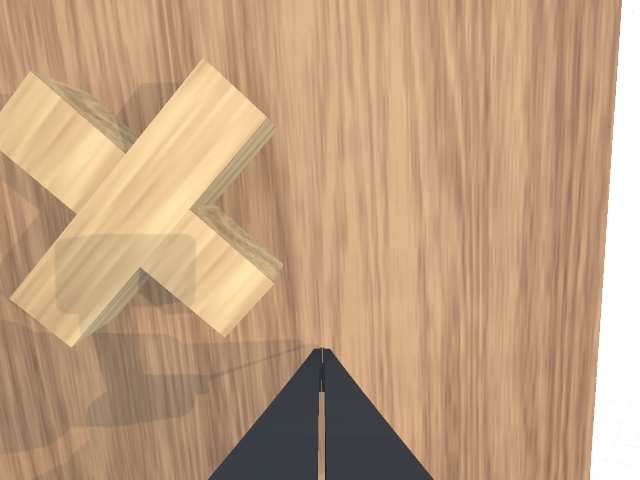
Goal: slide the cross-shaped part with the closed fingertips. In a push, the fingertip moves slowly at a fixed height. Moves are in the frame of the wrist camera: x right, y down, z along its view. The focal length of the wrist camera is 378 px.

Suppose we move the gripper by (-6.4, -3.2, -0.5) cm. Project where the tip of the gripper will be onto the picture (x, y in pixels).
(172, 279)

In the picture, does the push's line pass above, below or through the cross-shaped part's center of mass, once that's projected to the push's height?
Below it

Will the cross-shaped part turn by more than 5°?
Yes

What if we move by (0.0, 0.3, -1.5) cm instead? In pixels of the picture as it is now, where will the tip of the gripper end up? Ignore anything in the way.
(322, 369)

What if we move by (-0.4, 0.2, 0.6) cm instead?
(312, 351)
